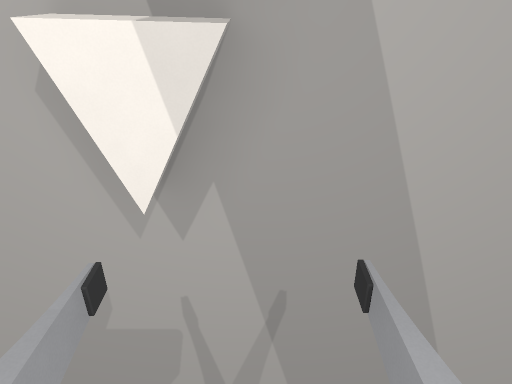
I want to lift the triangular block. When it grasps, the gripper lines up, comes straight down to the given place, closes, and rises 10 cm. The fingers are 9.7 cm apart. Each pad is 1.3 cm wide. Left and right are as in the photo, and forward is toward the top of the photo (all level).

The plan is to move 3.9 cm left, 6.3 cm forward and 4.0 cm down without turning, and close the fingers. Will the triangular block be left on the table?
No.

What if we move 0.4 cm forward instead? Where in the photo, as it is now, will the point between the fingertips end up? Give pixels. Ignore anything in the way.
[229, 266]

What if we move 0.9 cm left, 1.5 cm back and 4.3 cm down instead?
[217, 241]
